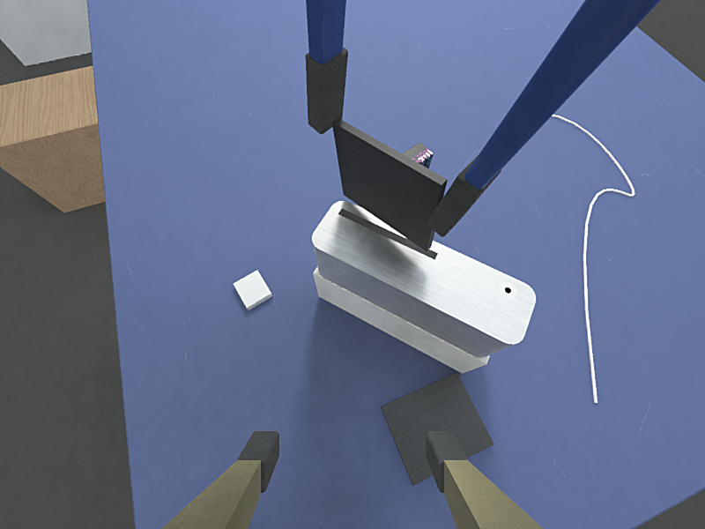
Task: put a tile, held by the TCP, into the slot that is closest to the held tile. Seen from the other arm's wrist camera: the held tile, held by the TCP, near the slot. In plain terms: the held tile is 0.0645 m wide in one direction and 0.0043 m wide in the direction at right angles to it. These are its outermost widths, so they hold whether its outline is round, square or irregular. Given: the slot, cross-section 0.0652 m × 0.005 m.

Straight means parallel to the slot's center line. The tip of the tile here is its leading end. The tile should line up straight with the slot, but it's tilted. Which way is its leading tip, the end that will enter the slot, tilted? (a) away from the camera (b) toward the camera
b

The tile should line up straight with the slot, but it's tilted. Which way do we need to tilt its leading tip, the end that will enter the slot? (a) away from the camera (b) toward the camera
a

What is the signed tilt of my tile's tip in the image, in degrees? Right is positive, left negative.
6°

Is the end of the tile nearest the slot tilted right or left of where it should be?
right

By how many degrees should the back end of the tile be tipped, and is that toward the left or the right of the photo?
6°, toward the right.

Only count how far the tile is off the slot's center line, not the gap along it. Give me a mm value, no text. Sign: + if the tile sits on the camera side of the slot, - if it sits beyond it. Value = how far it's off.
-5

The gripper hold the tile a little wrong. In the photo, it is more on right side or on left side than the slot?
Left side

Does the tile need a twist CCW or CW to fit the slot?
It needs a 14° twist CCW.
